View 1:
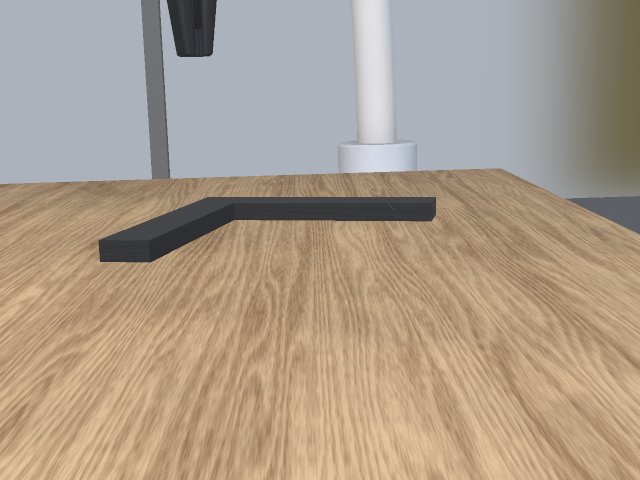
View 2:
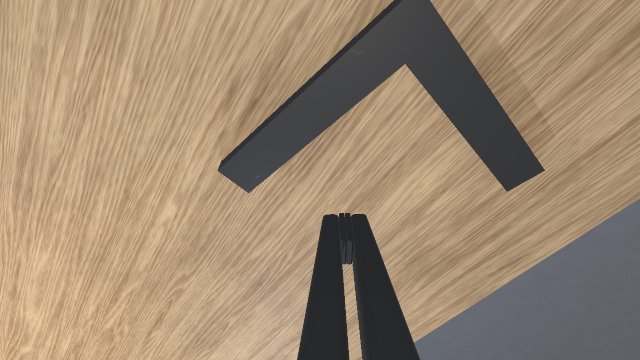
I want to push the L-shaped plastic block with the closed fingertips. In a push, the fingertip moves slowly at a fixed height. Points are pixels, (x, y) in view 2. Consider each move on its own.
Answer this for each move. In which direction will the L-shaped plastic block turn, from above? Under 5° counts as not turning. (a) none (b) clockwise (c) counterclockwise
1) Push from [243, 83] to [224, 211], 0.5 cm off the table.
c
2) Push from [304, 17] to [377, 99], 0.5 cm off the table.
a
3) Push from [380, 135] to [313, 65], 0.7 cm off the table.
b
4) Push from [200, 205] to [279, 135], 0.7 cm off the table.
b
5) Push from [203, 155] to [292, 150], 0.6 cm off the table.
c
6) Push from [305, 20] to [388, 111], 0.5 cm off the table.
a
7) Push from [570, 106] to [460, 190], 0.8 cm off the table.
b
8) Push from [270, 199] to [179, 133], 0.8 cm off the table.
b
